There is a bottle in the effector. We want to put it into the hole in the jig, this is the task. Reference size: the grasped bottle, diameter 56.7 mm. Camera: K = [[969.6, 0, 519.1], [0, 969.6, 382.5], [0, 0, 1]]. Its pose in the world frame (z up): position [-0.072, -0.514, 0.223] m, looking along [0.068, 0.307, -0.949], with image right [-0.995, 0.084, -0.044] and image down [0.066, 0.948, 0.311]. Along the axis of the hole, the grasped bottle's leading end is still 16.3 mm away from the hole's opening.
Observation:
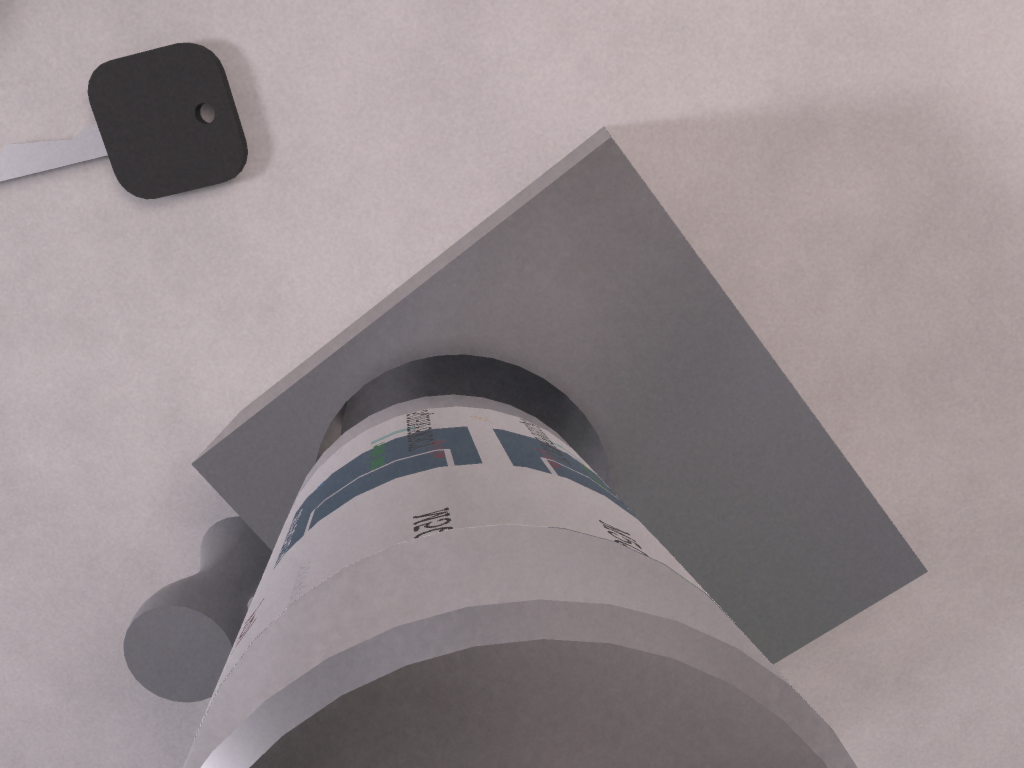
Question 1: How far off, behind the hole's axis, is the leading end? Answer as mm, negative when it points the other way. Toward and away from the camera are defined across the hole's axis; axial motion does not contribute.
2.8
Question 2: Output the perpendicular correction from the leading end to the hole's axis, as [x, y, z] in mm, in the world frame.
[-0.9, -2.6, 0.0]
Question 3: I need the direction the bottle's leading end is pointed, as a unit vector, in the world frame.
[0.18, 0.17, -0.97]
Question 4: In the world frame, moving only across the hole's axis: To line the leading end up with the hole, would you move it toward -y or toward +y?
-y
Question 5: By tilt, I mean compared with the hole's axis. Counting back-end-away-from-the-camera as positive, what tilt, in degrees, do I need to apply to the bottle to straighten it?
13 degrees
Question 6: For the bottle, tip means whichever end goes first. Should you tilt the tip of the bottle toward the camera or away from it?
toward
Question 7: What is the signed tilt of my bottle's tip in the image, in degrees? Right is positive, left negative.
-7°
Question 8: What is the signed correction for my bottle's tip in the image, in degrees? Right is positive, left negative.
7°
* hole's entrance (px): (462, 499)
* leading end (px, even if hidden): (449, 552)
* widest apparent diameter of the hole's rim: 301 px
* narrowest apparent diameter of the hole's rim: 273 px
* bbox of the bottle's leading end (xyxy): [297, 404, 596, 694]
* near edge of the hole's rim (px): (495, 359)
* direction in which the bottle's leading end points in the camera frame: [-0.13, -0.13, 0.98]
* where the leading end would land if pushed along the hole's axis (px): (459, 512)
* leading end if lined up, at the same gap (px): (453, 538)
